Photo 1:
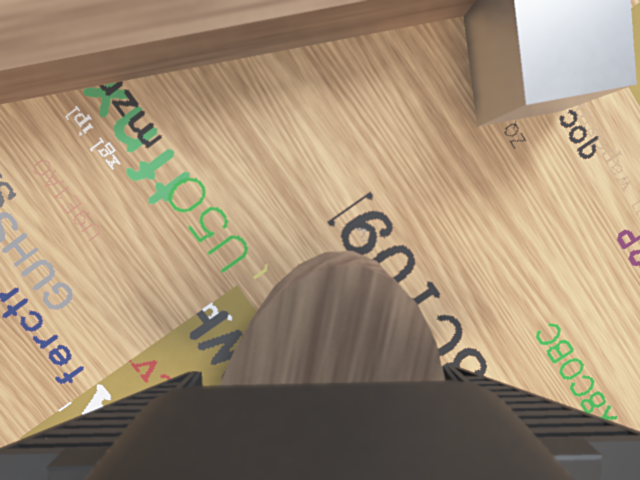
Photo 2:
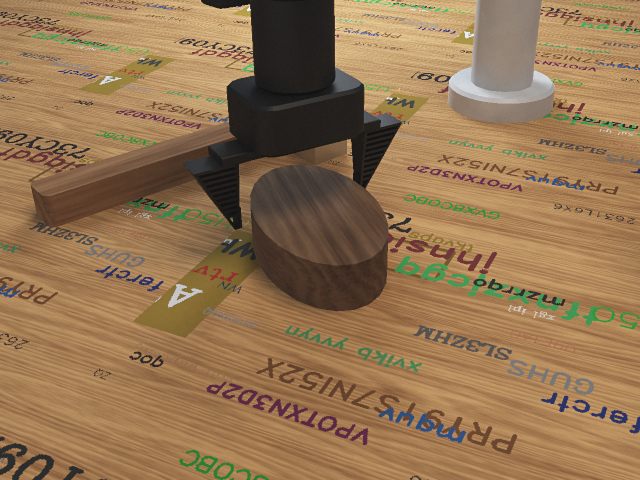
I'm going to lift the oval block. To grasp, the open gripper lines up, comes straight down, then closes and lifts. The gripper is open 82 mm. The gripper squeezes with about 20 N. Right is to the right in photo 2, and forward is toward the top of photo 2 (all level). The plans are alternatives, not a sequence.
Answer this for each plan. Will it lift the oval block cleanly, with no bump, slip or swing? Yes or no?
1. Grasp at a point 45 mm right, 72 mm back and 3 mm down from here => No
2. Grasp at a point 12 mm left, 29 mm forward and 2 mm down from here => No
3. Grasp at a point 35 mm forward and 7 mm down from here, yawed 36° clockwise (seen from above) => No
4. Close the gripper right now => Yes
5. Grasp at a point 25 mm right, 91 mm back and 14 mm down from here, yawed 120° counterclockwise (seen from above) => No
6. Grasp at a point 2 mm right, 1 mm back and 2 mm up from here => Yes
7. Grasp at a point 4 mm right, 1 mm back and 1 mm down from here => Yes
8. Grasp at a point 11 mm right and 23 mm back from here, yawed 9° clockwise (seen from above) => Yes
